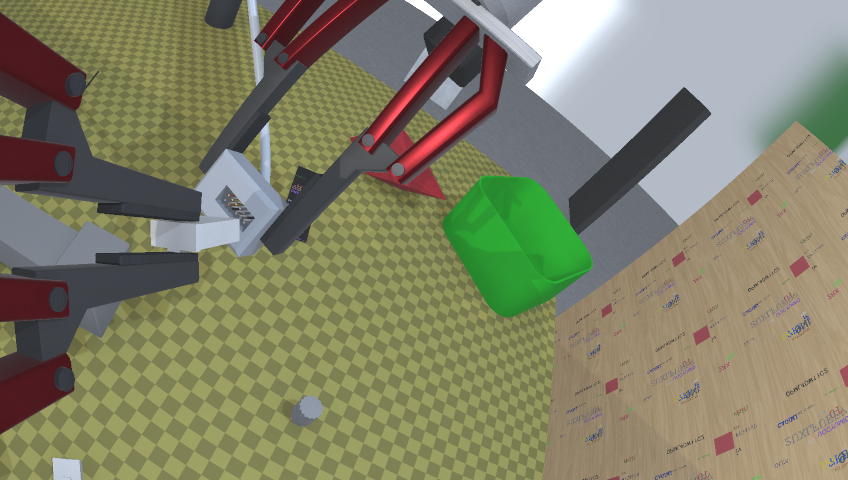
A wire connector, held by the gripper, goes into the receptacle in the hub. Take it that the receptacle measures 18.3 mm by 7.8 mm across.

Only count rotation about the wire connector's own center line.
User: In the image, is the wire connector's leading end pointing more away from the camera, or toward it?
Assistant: Away
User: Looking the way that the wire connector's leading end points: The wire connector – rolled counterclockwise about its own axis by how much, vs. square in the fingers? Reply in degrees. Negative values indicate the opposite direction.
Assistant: -3.3
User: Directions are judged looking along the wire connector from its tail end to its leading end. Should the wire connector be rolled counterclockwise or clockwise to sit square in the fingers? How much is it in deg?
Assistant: 3.3° counterclockwise
